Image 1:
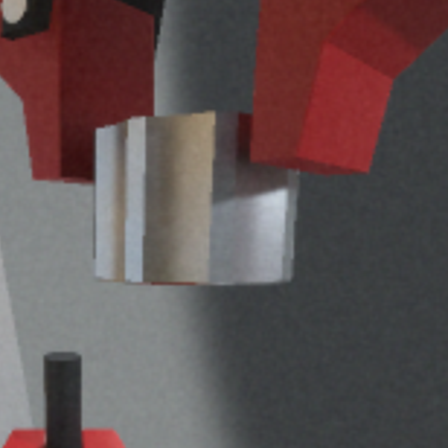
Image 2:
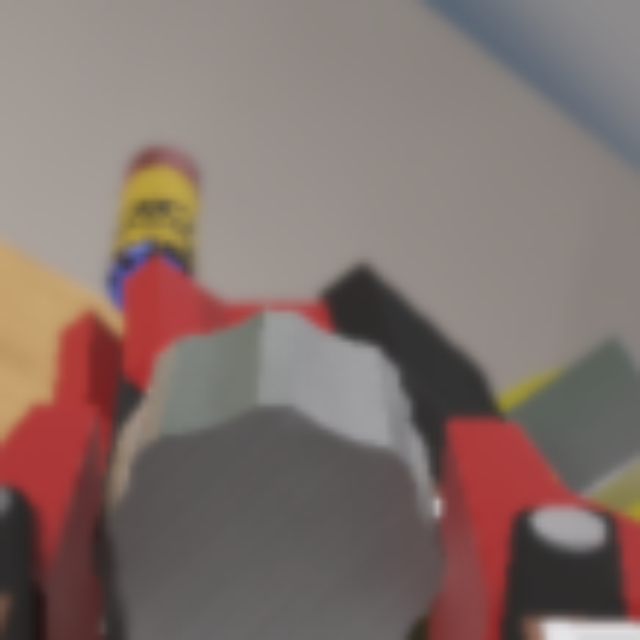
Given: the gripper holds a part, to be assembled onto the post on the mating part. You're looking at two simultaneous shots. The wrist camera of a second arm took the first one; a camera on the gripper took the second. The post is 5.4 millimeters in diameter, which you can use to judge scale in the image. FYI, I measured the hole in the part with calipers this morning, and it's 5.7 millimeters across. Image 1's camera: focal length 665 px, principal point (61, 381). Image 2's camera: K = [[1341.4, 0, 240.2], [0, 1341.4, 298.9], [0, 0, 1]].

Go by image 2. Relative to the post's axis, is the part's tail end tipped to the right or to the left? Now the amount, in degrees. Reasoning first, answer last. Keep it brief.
Leading end at (272, 448)
10 mm back along its center line: (270, 503)
If it were straight, that would be at (276, 510)
The difference has a component of 6.8 px to the left
At about 11.87 px/mm, that's 6.8 / 11.87 = 0.6 mm
Its tail end leans asin(0.6 / 10) = 3° that way, so its leading end points to the right
So: 3° left
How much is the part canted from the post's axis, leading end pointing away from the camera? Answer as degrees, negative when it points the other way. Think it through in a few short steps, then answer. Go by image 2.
If it were straight, the part would be seen about 32° from end-on
It's seen about 27° from end-on
Its tail end leans 32 - 27 = 5° nearer to the camera, so its leading end points further from the camera
So: 5
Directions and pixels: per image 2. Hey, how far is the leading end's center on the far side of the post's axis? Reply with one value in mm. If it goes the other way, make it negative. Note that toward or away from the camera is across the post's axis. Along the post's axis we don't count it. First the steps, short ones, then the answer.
Image 2: leading end at (272, 448), post at (128, 488)
Image 1: leading end at (191, 279), post at (62, 356)
Let g be the gap along the axis, d the offset away from image 2's camera, and s the offset to the right in image 2
s ≈ 13.7 mm
In image 2 it looks -4.9 mm out along the axis: 0.55 g + 0.83 d - 0.07 s = -4.9
In image 1 it looks 10.6 mm out along the axis: 0.97 g - 0.19 d - 0.18 s = 10.6
Solving: g = 11.1 mm, d = -12.1 mm
So: -12.1
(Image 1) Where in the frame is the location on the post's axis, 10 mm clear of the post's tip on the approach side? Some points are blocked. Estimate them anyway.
(61, 287)
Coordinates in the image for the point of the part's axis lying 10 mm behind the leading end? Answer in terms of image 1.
(194, 205)
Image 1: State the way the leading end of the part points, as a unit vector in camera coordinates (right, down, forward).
[0.00, 0.98, 0.21]
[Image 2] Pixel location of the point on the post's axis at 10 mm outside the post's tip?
(122, 546)
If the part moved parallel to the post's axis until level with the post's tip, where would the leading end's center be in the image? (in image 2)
(268, 389)
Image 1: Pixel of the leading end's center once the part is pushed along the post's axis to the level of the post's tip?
(187, 356)
